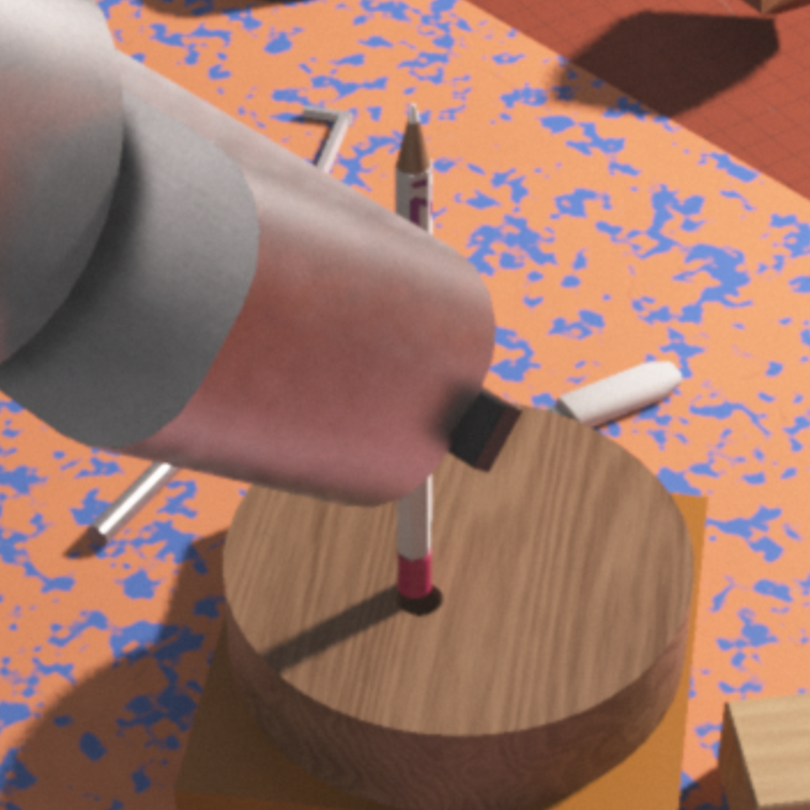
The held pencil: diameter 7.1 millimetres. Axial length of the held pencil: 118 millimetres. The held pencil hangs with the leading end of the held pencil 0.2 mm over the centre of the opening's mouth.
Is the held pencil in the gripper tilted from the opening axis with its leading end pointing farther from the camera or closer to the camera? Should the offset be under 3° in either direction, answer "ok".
ok

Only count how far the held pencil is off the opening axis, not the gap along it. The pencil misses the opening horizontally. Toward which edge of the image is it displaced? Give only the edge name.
left

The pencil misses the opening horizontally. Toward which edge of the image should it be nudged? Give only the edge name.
right

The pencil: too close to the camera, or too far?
Too far

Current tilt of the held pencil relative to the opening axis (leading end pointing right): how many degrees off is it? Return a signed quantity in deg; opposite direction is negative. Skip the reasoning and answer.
0.0
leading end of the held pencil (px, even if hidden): (414, 588)
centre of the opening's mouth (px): (419, 599)
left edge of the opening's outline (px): (400, 599)
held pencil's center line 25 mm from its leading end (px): (414, 500)
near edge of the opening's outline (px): (419, 613)
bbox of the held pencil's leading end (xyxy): [401, 579, 426, 598]
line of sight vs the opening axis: 43.3°
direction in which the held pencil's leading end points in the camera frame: [-0.03, 0.73, 0.69]
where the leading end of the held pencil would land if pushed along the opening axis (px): (414, 589)
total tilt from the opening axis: 0.0°
